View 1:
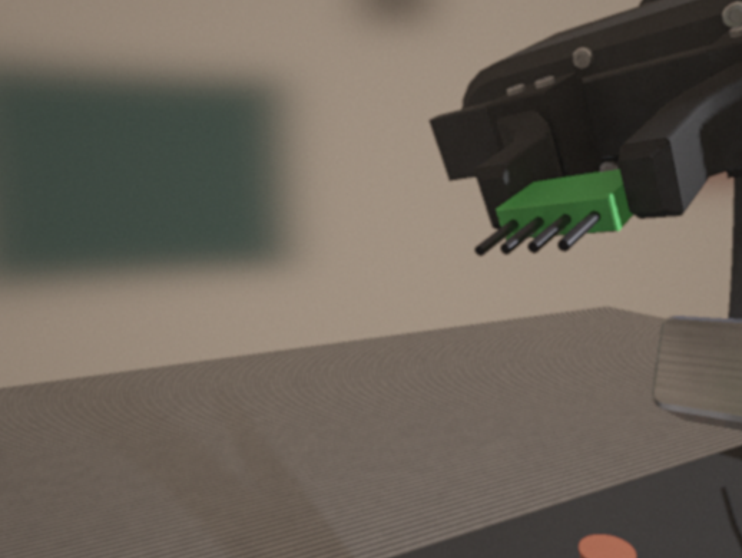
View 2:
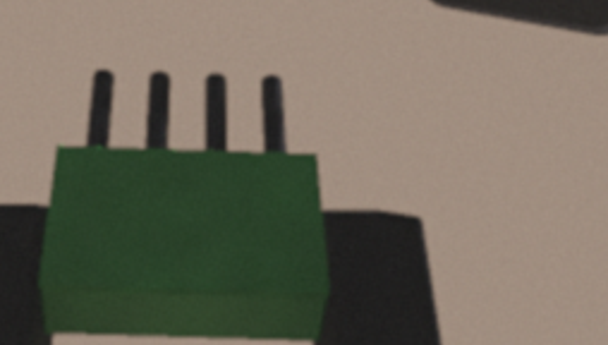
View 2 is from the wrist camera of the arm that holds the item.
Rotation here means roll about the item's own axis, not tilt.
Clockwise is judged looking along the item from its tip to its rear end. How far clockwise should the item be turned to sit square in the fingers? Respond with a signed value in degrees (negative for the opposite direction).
1
